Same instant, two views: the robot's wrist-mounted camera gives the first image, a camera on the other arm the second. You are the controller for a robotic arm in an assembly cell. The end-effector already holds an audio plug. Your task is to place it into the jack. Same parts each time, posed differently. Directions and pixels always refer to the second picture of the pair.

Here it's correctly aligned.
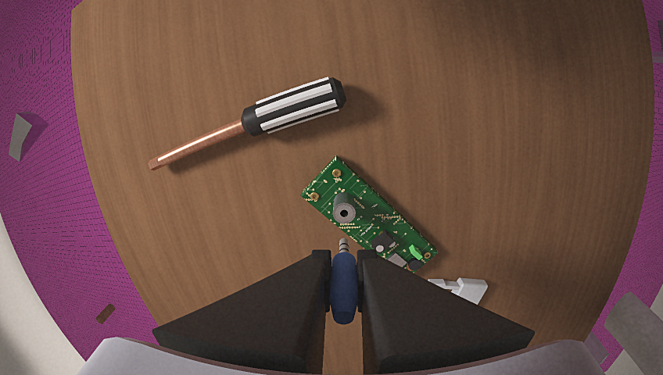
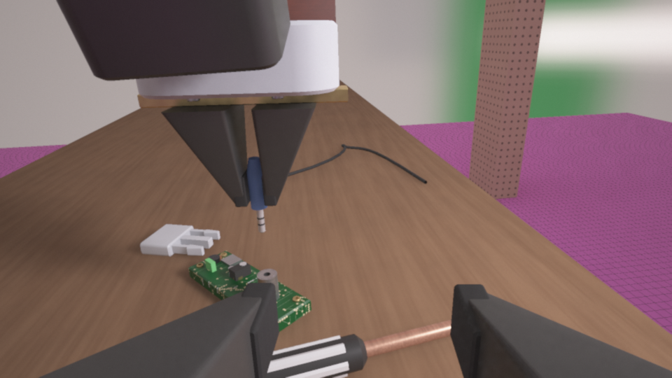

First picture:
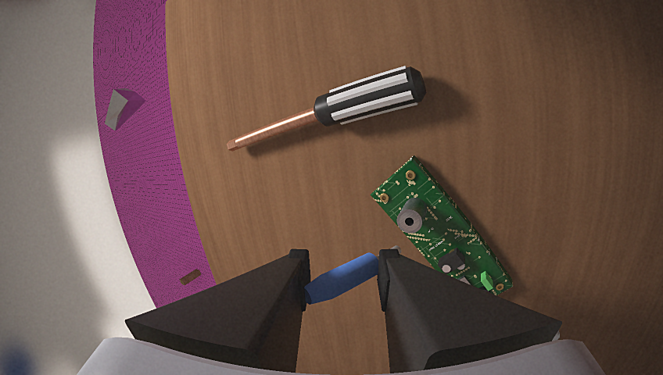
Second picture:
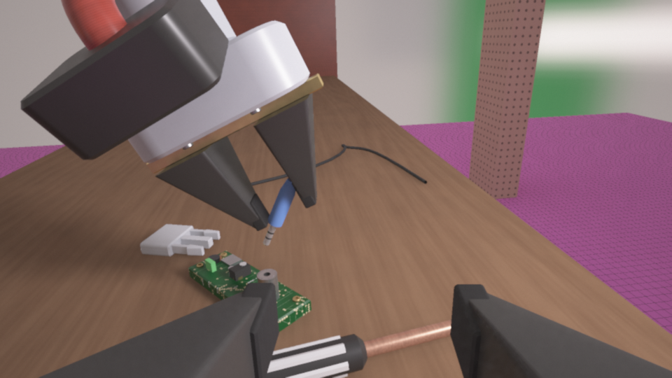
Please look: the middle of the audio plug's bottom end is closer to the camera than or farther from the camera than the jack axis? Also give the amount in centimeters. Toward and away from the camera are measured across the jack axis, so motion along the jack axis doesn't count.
0.4 cm farther
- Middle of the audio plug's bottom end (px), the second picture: (265, 244)
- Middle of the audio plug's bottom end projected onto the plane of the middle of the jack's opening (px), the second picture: (268, 270)

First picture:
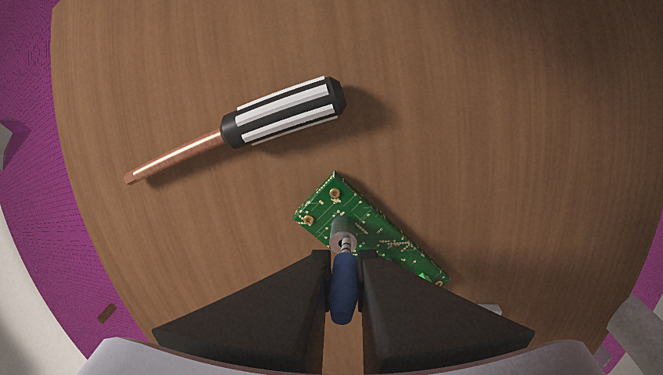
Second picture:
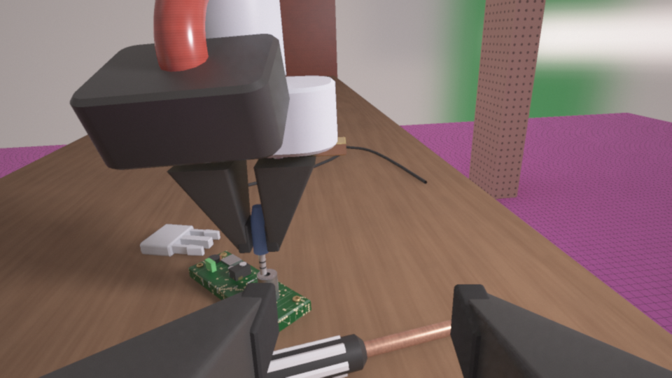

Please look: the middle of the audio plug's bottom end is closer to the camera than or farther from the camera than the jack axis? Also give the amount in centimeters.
0.2 cm closer
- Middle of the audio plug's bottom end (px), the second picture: (263, 274)
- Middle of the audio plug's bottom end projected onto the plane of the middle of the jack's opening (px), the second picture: (263, 276)

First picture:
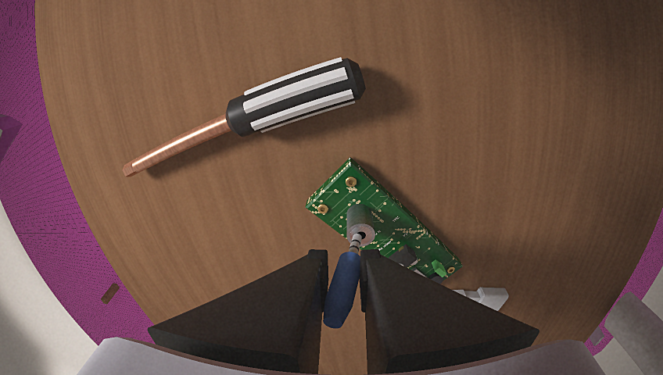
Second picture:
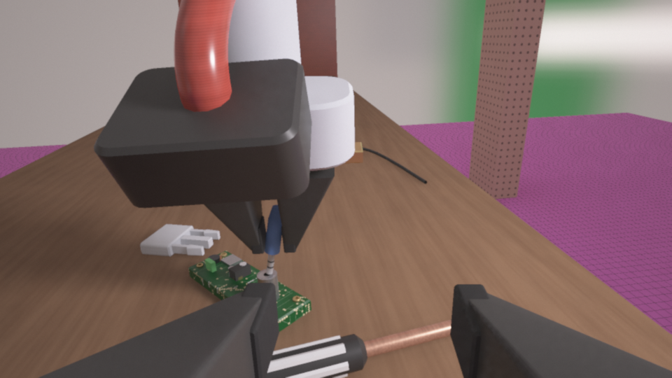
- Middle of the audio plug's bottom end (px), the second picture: (269, 273)
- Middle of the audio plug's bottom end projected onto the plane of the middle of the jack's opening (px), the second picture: (269, 274)
